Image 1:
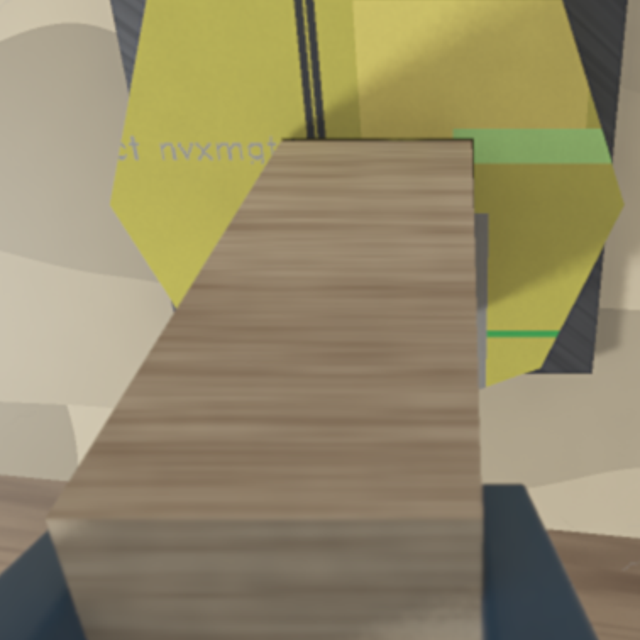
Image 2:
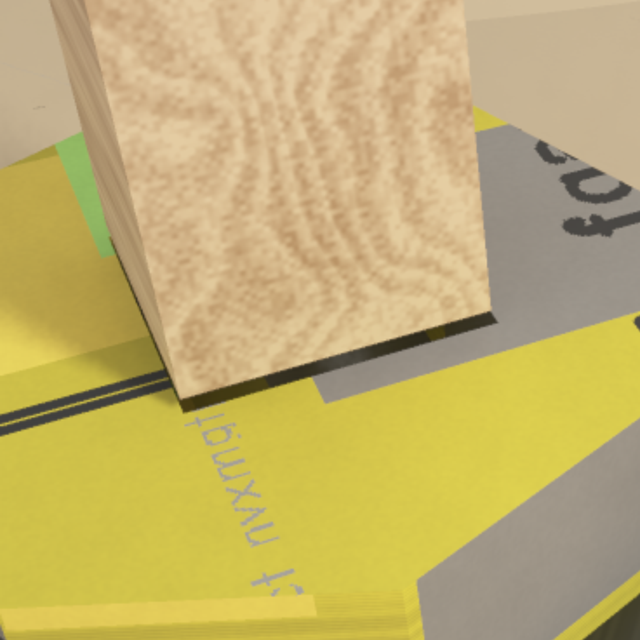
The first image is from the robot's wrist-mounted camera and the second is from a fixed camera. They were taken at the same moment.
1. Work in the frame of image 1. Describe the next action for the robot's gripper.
It's lined up and straight, so slide it straight in.
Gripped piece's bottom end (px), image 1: (381,234)
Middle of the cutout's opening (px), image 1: (382,233)
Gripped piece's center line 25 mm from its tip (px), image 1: (370,288)
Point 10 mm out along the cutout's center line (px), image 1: (378,252)
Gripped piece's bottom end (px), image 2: (293,267)
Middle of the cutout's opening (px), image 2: (298,278)
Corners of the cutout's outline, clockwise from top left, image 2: (108,236), (394,165), (498,322), (183,413)
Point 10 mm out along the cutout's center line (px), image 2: (285,204)
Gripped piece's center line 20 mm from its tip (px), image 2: (266,111)
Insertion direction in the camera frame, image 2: [-0.02, 0.76, 0.65]
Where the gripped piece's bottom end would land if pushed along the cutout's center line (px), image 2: (296,280)
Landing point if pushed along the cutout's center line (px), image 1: (382,231)
